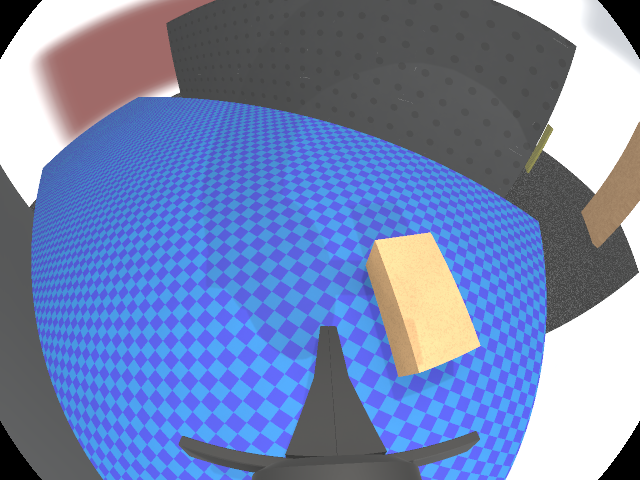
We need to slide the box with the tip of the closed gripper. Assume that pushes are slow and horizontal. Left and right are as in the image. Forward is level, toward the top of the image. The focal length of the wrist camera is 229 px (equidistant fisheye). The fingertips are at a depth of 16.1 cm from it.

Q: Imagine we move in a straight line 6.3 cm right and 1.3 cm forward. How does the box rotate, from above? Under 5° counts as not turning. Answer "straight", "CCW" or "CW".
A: straight
